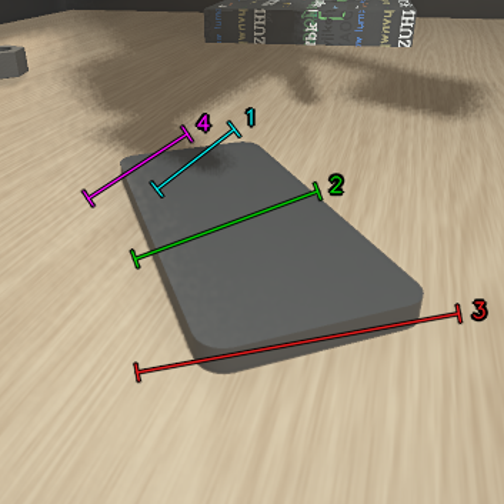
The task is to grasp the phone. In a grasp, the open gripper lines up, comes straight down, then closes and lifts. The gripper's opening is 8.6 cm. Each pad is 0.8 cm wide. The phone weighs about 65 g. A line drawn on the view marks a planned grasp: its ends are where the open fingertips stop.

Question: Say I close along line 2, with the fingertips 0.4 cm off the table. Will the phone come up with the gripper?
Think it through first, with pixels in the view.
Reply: Open fingertips: (135, 259) and (317, 191)
Way in: clear.
The fingers overlap it by 0.4 cm from their tips.
Width at the pads: 7.3 cm
Once gripped, the pads press on it about 20° from head-on.
Weight: about 65 g
Center of mass: (236, 220), 0.1 cm horizontally from the middle of where it's gripped
The pads can hold that.
Answer: Yes
